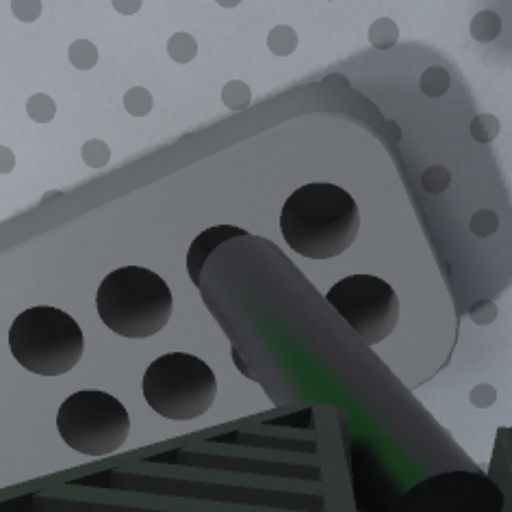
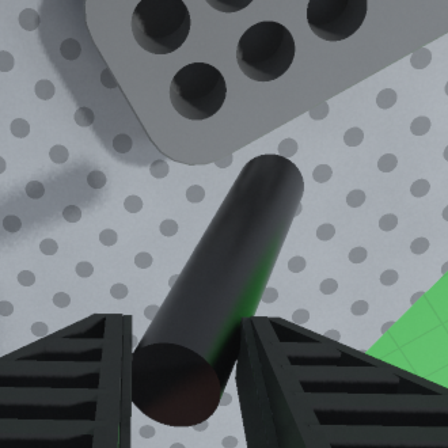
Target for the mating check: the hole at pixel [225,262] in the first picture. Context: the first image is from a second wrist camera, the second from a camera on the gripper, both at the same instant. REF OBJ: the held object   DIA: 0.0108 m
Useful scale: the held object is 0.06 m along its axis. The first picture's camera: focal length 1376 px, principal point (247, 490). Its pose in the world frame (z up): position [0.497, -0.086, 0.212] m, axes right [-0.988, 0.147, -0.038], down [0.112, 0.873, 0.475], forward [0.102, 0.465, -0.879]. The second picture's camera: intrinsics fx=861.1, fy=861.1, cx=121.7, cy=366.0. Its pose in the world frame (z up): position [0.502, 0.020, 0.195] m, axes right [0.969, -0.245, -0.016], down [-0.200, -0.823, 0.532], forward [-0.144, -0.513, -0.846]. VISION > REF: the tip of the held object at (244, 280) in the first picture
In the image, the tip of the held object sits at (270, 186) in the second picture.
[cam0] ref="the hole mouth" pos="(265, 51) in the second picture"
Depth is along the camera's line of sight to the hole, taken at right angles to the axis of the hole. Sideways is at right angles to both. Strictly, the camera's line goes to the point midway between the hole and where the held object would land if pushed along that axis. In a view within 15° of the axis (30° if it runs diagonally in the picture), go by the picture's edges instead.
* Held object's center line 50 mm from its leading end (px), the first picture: (401, 477)
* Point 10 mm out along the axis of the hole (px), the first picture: (221, 286)
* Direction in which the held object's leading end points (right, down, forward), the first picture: [-0.26, -0.46, 0.85]
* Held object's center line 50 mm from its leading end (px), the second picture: (193, 341)
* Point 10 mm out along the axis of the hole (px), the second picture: (272, 63)
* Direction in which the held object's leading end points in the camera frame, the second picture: [0.31, -0.53, 0.79]
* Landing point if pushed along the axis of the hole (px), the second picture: (244, 115)
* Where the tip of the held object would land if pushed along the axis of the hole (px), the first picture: (256, 182)
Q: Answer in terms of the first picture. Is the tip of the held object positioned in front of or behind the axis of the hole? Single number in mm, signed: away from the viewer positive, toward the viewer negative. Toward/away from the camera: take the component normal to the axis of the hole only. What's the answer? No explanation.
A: -12.4
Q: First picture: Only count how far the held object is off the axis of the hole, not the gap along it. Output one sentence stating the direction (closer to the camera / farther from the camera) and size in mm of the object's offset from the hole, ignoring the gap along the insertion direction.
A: The object is 12.4 mm closer to the camera.
